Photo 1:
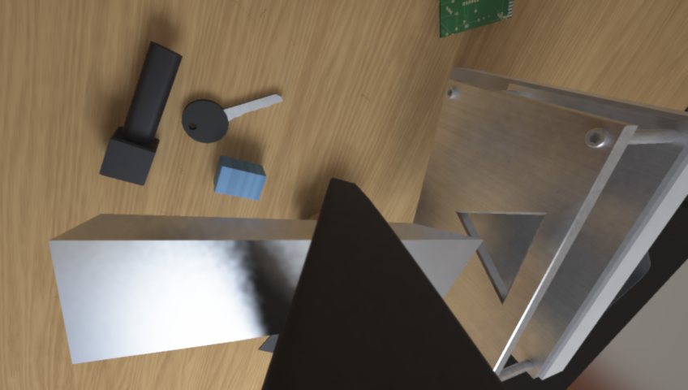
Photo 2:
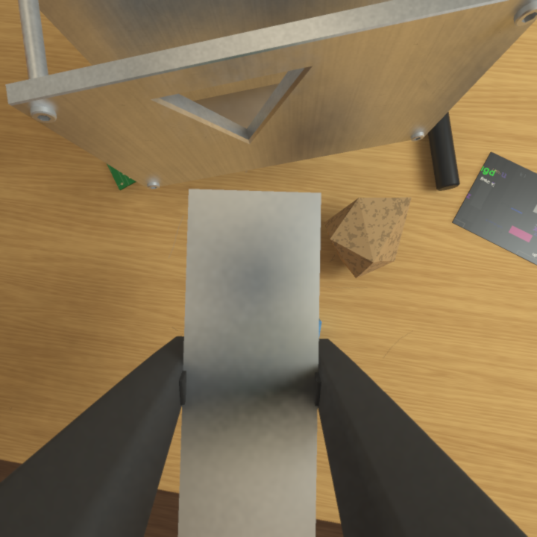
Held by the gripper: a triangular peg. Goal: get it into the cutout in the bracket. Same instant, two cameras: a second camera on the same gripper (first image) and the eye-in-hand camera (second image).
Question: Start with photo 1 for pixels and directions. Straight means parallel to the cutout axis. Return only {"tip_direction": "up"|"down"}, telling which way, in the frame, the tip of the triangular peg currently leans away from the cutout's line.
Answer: {"tip_direction": "down"}
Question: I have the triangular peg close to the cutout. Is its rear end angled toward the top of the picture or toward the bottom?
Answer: Top
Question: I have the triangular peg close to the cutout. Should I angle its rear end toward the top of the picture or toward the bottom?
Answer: Bottom
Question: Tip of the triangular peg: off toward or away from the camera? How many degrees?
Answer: Away, 8°
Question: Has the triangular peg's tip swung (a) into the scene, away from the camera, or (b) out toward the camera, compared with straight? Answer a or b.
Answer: a
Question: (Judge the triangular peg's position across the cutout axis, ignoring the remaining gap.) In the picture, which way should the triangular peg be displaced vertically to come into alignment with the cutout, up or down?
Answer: Up
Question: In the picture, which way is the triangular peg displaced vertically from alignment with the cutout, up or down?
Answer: Down
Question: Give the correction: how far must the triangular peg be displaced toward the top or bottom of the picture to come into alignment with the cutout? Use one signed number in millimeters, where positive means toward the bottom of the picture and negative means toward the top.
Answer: -1 mm
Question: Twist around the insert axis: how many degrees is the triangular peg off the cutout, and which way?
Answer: 6°, clockwise
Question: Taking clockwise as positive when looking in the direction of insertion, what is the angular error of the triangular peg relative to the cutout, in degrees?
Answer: 6°
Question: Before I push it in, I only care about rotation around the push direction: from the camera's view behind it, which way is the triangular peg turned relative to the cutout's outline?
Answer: Clockwise
